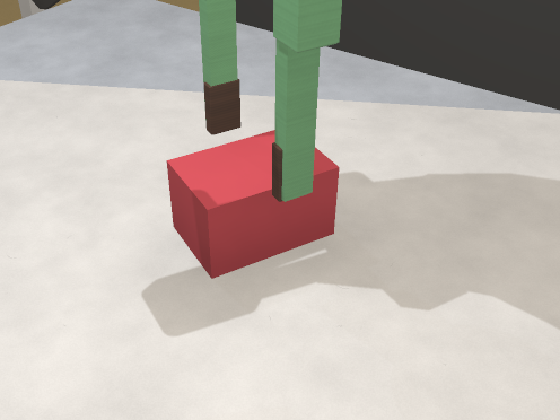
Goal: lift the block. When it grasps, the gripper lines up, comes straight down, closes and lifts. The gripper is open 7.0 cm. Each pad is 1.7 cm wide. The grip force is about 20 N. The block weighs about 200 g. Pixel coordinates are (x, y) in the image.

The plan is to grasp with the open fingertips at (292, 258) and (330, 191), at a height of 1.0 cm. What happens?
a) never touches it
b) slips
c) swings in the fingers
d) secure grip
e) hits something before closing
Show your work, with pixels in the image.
Way in: clear.
The fingers overlap it by 3.8 cm from their tips.
They meet a corner or a slope.
That's too steep for friction to hold.
Answer: b
